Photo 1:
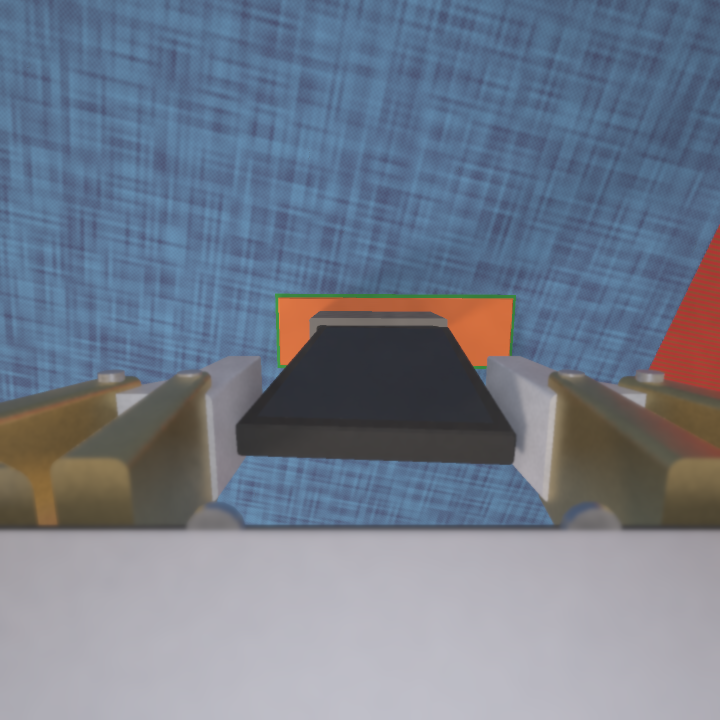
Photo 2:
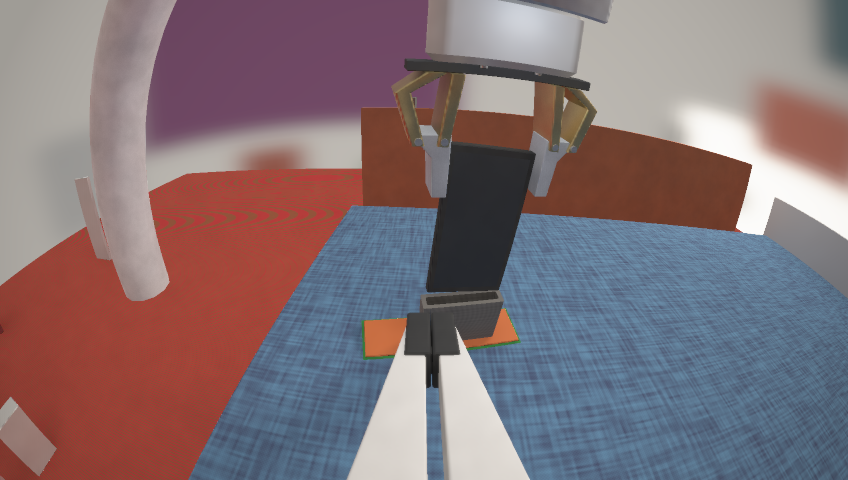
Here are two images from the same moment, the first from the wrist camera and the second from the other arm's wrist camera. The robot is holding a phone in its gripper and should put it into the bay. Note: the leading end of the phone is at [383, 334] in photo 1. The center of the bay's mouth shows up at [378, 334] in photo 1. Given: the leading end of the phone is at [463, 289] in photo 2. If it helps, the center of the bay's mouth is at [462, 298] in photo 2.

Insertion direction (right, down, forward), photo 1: [0.00, -0.18, 0.98]
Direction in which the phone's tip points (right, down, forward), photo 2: [-0.12, 0.86, 0.50]
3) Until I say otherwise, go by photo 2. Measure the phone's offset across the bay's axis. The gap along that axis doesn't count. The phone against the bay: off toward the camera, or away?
toward the camera
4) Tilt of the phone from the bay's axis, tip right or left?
Left
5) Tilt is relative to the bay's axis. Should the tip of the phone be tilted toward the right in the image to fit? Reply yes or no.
yes
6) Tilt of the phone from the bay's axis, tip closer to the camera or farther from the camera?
Closer
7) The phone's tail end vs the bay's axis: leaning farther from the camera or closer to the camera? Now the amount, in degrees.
Farther, 6°
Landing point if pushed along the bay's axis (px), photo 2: [461, 300]
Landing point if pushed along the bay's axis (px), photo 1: [382, 330]
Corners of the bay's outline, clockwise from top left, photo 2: [425, 297], [495, 291], [499, 298], [427, 305]
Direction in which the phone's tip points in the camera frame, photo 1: [0.08, -0.27, 0.96]
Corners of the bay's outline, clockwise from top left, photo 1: [316, 325], [440, 325], [439, 343], [316, 342]
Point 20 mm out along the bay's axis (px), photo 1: [380, 339]
